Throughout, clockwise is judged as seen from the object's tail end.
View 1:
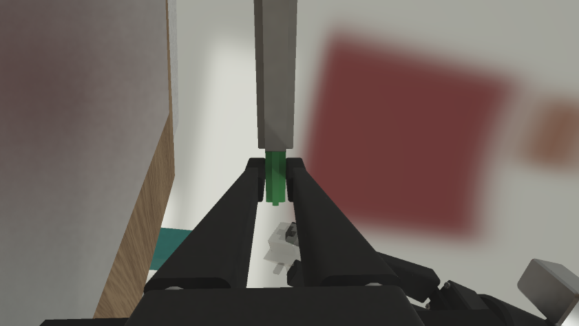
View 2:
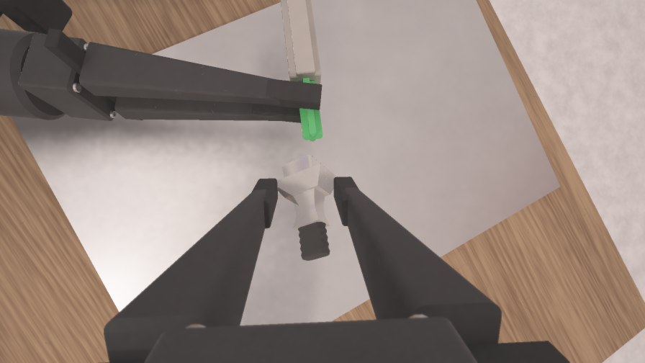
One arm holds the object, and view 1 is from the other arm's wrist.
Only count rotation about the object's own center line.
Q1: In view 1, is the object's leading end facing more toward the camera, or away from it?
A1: Toward

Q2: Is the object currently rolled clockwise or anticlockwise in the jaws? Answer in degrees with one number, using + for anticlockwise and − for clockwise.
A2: +30
